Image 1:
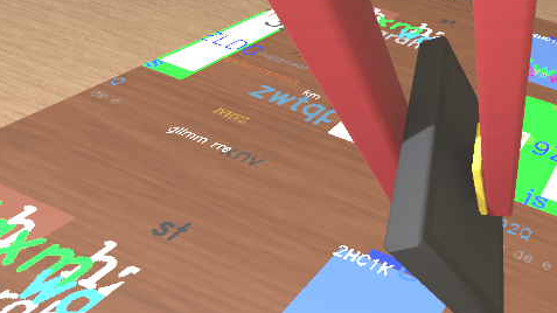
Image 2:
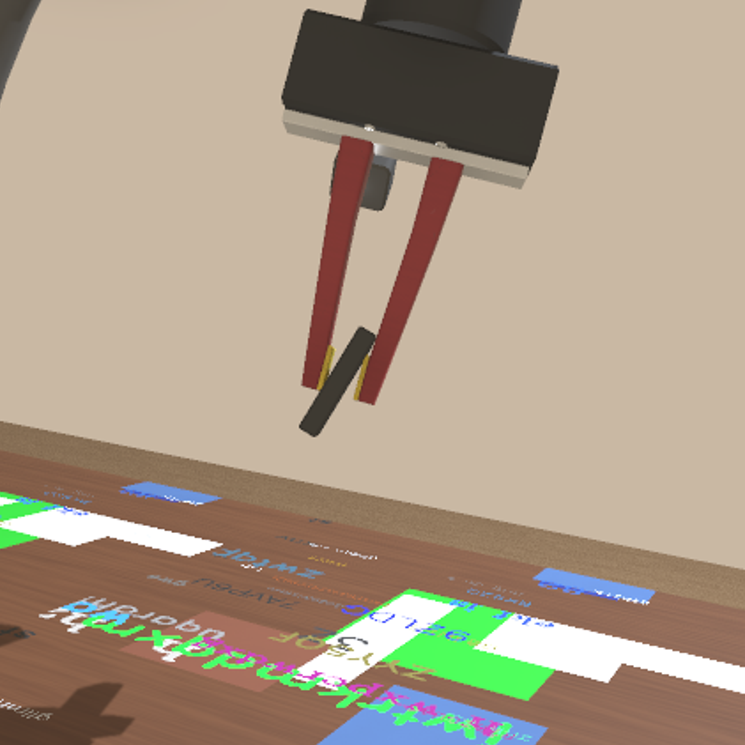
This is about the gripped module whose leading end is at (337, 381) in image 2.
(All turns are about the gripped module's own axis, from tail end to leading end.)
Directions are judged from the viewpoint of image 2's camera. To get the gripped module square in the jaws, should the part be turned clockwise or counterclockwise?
counterclockwise

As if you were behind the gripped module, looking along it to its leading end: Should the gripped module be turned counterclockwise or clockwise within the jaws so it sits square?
clockwise

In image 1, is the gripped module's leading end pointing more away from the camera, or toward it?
away

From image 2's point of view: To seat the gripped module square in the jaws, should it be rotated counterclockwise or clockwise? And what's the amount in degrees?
counterclockwise, 16 degrees
